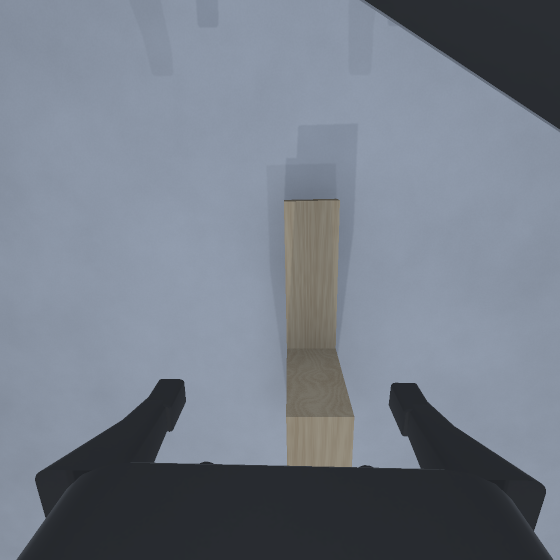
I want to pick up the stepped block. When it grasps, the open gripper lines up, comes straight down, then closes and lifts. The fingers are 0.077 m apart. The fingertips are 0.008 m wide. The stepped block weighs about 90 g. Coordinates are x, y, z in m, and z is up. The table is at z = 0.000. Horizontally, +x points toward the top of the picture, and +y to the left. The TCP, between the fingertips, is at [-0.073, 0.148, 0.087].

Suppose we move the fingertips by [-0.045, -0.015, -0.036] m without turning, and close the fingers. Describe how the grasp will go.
It's held firmly, and lifts cleanly.

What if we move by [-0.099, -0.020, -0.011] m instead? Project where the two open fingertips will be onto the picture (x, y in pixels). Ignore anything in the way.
[249, 547] and [404, 551]

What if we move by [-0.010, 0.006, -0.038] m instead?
[198, 361] and [353, 364]

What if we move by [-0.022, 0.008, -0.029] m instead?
[190, 392] and [349, 395]

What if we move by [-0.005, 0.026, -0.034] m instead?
[154, 354] and [313, 356]

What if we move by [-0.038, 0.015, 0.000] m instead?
[158, 469] and [344, 473]

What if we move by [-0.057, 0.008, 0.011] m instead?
[171, 529] and [363, 534]

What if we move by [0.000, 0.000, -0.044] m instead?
[211, 337] and [363, 339]
